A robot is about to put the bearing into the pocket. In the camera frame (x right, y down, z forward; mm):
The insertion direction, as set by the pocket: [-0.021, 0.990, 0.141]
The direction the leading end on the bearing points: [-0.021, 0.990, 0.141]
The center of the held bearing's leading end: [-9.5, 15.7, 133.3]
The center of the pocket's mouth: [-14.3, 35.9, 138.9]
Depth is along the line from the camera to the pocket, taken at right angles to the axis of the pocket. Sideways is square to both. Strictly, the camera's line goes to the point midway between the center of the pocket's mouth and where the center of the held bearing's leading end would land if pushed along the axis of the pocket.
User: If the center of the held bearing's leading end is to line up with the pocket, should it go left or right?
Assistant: left
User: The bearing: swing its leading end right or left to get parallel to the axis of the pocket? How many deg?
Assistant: 0°
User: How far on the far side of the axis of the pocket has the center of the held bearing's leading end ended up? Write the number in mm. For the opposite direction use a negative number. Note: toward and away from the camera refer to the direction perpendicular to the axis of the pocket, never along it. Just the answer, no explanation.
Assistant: -3.1
